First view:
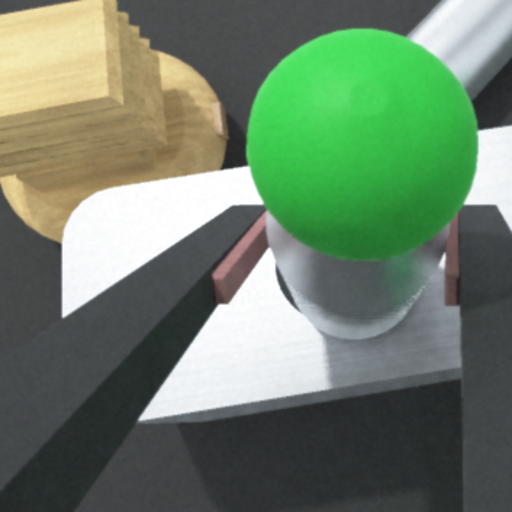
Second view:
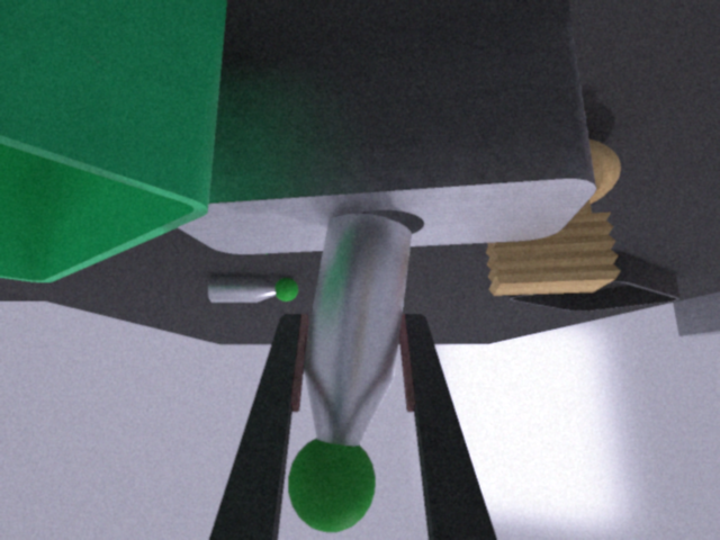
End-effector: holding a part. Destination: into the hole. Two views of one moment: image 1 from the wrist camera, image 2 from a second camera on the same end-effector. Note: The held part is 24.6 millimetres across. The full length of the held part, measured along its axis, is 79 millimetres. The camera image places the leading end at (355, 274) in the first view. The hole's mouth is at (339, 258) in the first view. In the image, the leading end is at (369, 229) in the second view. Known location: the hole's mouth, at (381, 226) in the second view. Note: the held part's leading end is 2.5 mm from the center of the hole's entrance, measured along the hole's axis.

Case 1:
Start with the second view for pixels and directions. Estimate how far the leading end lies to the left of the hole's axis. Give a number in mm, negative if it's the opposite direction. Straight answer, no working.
+3.5
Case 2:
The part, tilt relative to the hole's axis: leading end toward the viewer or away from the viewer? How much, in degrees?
away, 1°
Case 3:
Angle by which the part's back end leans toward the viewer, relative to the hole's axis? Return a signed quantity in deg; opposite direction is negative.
+1
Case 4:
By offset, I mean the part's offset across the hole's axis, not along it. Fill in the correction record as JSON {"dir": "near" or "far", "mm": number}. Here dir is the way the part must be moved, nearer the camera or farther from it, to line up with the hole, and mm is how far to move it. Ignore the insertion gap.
{"dir": "far", "mm": 3.9}
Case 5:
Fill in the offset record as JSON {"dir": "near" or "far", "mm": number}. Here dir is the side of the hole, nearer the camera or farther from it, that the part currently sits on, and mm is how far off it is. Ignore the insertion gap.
{"dir": "near", "mm": 3.9}
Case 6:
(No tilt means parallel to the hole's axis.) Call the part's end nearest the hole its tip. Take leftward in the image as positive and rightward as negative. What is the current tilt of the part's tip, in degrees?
-9°
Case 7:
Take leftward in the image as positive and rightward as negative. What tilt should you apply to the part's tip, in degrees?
9°
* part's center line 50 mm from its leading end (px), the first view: (361, 199)
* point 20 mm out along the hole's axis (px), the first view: (320, 232)
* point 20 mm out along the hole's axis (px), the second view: (382, 291)
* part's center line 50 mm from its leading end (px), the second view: (342, 407)
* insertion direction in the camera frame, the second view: [0.00, -0.97, 0.24]
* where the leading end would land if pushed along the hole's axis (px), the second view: (369, 221)
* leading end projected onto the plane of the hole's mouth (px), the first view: (357, 276)
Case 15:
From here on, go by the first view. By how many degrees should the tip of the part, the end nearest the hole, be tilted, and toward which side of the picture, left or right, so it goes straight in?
9° to the right
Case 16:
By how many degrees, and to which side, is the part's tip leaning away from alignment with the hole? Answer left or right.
9 degrees, left
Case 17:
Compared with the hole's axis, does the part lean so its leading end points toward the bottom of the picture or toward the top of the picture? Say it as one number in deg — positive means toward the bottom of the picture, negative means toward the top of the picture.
-1
